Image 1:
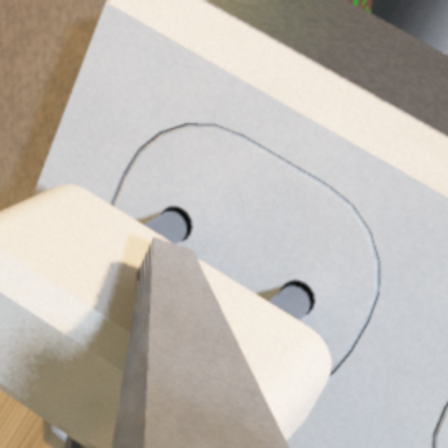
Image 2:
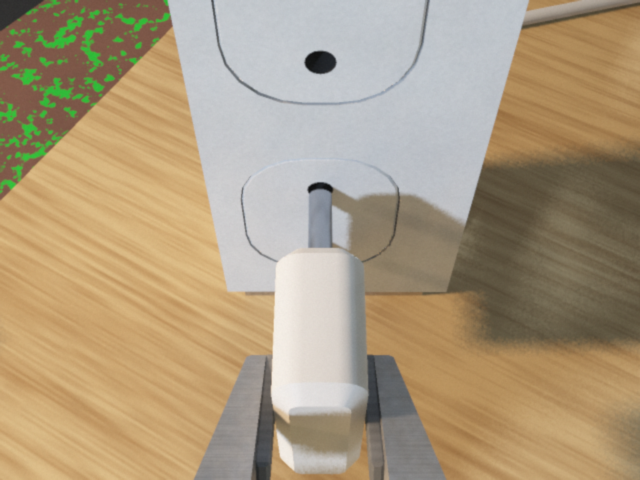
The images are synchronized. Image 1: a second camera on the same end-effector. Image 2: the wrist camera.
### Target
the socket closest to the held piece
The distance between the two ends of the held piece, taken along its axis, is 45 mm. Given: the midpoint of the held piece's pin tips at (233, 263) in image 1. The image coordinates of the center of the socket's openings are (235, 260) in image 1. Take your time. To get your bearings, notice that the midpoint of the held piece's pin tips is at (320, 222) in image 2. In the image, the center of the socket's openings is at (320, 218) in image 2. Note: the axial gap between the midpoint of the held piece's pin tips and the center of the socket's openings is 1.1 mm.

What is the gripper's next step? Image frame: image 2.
It's lined up and straight, so guide it straight in.
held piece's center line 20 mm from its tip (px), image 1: (168, 309)
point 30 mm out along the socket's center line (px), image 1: (134, 333)
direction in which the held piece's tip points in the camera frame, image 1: [0.45, -0.35, 0.82]
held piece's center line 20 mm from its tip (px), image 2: (320, 312)
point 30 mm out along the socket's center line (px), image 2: (320, 358)
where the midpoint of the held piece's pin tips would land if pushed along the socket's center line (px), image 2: (320, 218)
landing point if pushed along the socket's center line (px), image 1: (236, 261)
